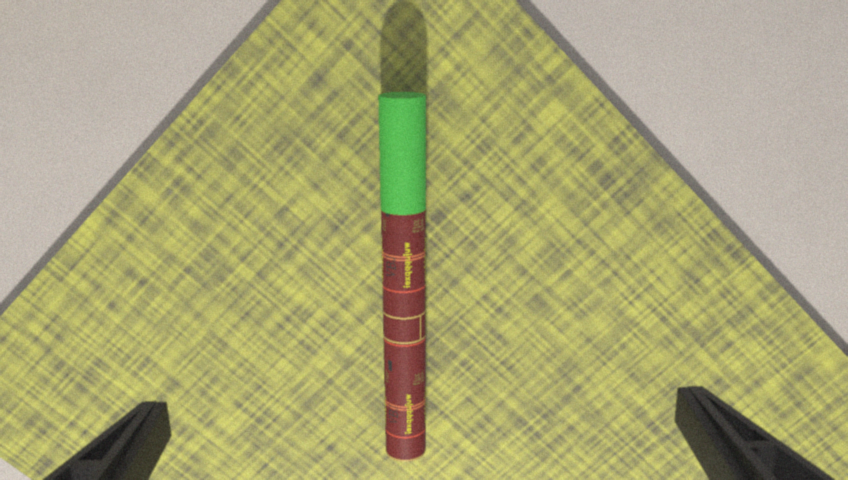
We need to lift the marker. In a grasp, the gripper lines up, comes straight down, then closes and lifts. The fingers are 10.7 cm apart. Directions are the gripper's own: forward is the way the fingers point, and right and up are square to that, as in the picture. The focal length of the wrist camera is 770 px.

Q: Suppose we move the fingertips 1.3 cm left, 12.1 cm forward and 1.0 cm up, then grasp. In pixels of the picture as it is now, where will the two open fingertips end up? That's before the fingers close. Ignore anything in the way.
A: [232, 211] and [532, 203]

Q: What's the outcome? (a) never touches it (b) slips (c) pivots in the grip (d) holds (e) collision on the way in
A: d

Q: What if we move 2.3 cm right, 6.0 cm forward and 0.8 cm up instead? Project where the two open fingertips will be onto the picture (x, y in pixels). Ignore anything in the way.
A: [312, 275] and [689, 265]

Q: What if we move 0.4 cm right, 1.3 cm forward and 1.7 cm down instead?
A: [212, 450] and [668, 437]

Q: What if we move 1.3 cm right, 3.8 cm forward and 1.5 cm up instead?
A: [261, 282] and [683, 271]

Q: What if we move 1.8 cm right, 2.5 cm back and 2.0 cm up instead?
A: [216, 391] and [836, 374]
